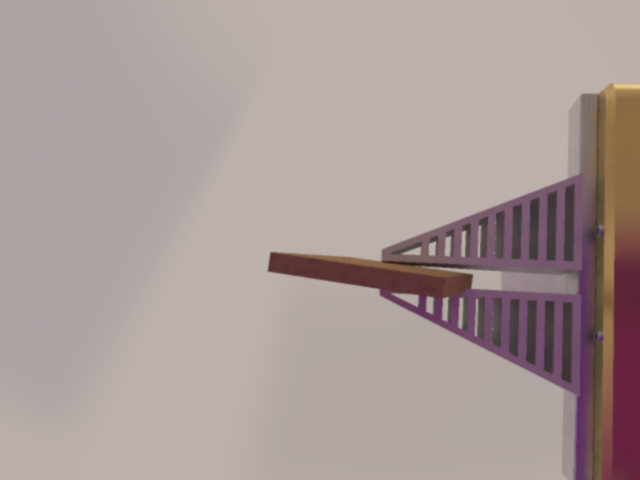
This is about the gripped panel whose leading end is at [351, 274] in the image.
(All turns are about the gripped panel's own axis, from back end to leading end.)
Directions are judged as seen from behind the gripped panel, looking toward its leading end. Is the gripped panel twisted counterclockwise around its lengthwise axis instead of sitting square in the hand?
yes

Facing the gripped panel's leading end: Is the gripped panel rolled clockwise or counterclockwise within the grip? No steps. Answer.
clockwise

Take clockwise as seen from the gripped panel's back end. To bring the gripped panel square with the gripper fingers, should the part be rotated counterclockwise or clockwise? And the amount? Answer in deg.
clockwise, 6°

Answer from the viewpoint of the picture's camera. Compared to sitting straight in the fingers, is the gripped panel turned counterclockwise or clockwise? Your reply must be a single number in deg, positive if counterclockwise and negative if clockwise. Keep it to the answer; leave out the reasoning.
-6
